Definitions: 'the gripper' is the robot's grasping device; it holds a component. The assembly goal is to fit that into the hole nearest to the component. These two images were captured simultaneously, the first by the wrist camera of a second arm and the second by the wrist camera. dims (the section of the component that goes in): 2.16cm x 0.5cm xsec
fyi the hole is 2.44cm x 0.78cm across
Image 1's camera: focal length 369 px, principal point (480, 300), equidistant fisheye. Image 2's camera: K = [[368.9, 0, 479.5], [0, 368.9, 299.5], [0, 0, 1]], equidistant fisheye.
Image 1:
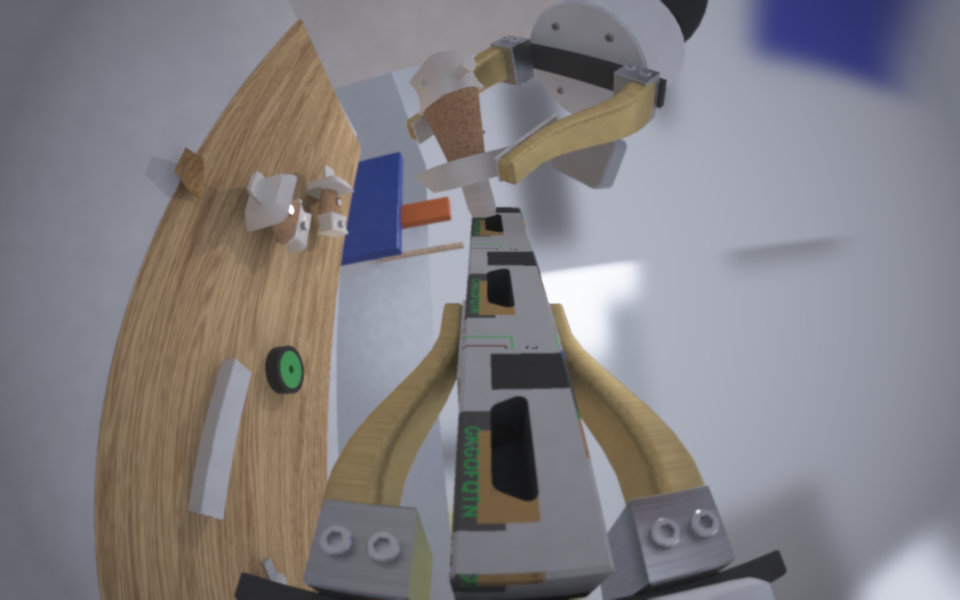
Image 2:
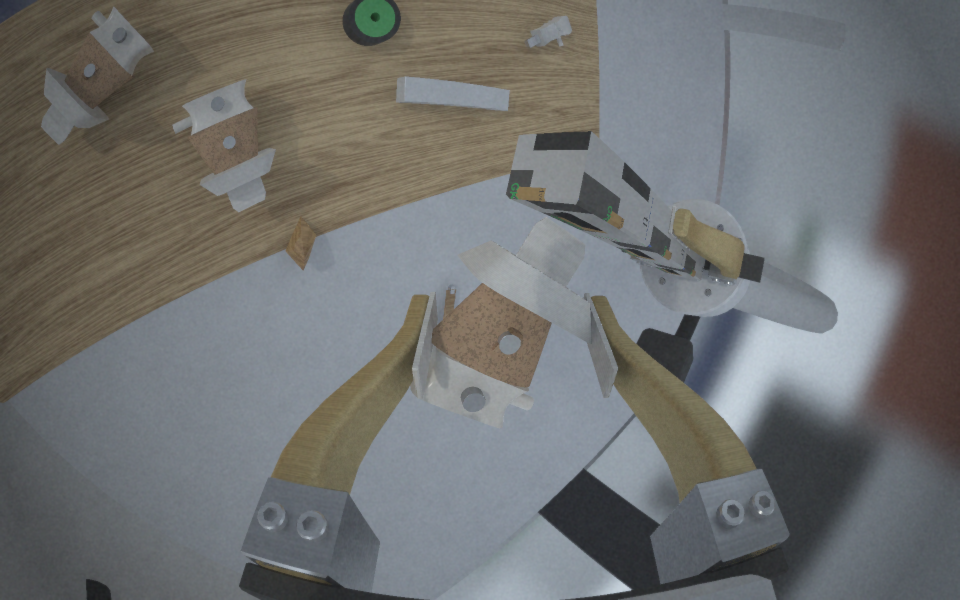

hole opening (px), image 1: (493, 222)
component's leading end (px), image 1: (482, 216)
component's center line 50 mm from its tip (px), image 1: (450, 107)
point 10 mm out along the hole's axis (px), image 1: (494, 201)
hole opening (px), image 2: (578, 221)
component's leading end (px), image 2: (564, 230)
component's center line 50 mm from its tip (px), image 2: (485, 355)
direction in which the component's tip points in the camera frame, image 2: [0.52, -0.84, -0.17]
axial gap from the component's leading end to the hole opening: 3.3 mm
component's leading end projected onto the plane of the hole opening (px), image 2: (566, 220)
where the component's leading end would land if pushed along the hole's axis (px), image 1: (482, 223)
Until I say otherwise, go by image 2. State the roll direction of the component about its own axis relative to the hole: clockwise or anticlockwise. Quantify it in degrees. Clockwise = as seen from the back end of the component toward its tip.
anticlockwise, 27 degrees
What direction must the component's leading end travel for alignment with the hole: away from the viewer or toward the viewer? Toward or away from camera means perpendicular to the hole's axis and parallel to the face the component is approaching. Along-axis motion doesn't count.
toward
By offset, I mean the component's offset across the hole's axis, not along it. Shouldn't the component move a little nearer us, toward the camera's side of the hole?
Yes
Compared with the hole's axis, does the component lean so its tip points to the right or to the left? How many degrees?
right, 19 degrees
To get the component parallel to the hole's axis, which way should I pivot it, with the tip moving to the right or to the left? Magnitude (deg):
left, 19 degrees
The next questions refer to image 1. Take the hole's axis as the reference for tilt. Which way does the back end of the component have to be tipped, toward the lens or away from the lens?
Toward the lens
